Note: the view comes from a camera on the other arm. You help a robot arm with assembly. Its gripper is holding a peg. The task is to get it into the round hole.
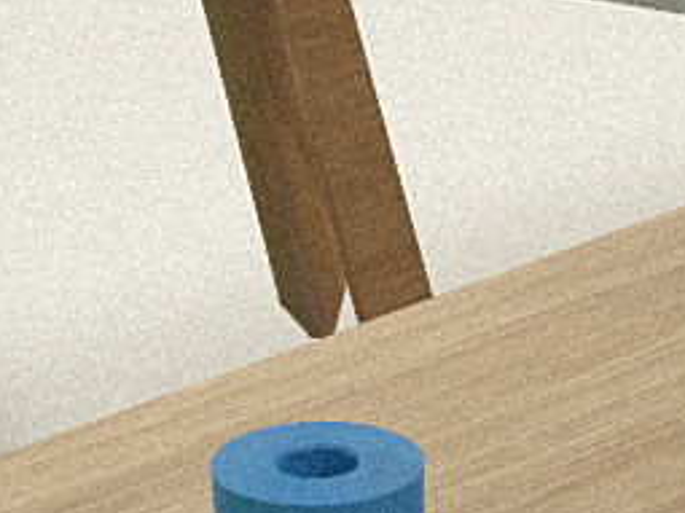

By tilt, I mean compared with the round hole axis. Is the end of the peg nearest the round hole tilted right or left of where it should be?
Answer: right
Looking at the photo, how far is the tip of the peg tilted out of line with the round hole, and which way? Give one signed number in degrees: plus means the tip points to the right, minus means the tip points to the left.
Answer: 11.7°
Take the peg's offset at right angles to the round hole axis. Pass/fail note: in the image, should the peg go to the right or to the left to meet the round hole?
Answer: To the left
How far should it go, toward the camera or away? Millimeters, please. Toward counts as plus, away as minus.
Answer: +12.8 mm
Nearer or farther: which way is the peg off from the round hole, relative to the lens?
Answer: Farther
